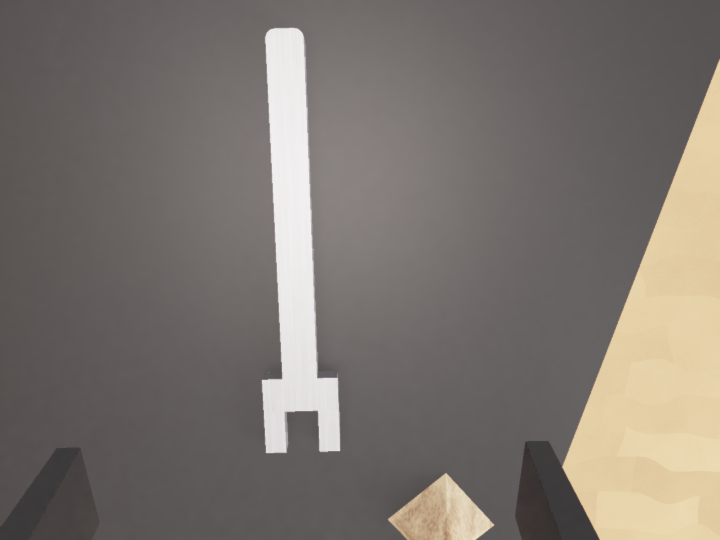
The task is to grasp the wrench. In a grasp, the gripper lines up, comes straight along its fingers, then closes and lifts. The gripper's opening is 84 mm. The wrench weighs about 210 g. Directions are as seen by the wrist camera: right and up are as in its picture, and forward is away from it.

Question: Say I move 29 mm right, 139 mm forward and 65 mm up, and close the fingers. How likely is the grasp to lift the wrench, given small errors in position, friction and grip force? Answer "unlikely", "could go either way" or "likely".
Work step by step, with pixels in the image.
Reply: Open fingertips: (303, 215) and (503, 213)
Their height above the table: 8 mm
Way in: a finger hits the wrench at (293, 240).
Answer: unlikely
